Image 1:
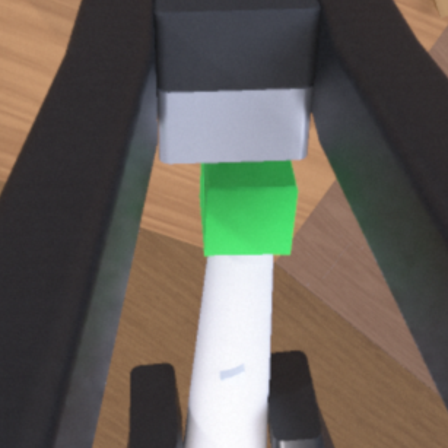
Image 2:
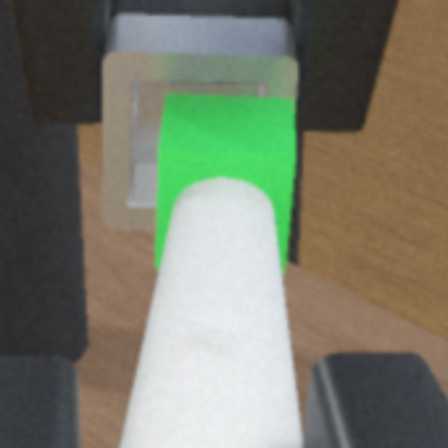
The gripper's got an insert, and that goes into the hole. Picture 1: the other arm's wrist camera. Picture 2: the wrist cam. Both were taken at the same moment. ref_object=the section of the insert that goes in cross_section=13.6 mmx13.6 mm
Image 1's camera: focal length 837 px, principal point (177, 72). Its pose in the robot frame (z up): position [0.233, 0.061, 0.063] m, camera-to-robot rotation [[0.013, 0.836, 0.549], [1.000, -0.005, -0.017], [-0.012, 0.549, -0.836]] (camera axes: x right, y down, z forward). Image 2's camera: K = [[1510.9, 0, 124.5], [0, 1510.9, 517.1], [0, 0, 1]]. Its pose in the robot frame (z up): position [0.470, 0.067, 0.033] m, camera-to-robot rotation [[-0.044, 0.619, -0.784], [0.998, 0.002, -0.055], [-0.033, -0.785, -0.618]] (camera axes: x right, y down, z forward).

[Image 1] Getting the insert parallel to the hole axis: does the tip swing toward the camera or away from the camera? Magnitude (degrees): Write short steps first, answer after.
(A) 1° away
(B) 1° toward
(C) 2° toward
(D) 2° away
Tip at (248, 158)
50 mm back along its center line: (231, 363)
If it were straight, that would be at (239, 371)
The difference has a component of 7.5 px away from the camera
At about 4.42 px/mm, that's 7.5 / 4.42 = 1.7 mm
Its back end leans asin(1.7 / 50) = 2° that way, so its tip points toward the camera
So: D
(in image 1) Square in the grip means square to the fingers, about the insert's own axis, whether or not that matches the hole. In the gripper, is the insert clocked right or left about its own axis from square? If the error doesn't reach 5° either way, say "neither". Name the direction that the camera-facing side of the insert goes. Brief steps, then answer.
Across its tip, its midline runs from (206, 159) to (289, 158)
Square in the fingers, that would run from (206, 159) to (289, 158)
So it's rolled about 0°
So: neither
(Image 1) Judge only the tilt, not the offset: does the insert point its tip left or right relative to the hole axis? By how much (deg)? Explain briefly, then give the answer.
Tip at (248, 158)
50 mm back along its center line: (231, 363)
If it were straight, that would be at (239, 371)
The difference has a component of 8.5 px left
At about 5.36 px/mm, that's 8.5 / 5.36 = 1.6 mm
Its back end leans asin(1.6 / 50) = 2° that way, so its tip points right
So: 2° right
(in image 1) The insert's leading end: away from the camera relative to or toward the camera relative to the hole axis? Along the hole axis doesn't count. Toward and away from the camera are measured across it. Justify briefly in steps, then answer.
Image 1: tip at (248, 158), hole at (227, 118)
Image 2: tip at (226, 152), hole at (196, 146)
Let g be the gap along the axis, d the offset away from image 1's camera, and s the offset to the right in image 1
s ≈ 3.4 mm
In image 1 it looks 6.2 mm out along the axis: 0.82 g - 0.58 d + 0.01 s = 6.2
In image 2 it looks 0.6 mm out along the axis: 0.39 g + 0.92 d - 0.08 s = 0.6
Solving: g = 6.3 mm, d = -1.7 mm
So: toward
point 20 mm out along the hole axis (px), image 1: (225, 217)
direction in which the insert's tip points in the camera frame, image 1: [0.02, -0.83, -0.56]
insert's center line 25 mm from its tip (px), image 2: (220, 266)
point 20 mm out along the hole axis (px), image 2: (195, 225)
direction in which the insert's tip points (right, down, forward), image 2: [0.07, -0.63, 0.77]
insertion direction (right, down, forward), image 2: [0.04, -0.60, 0.80]
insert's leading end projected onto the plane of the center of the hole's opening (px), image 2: (225, 129)
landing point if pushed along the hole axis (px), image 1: (249, 125)
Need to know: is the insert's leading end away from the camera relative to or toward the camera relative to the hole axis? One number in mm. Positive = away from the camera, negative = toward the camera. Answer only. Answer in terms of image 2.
-2.0
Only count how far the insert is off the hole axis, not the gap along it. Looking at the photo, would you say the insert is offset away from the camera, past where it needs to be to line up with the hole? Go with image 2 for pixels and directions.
No
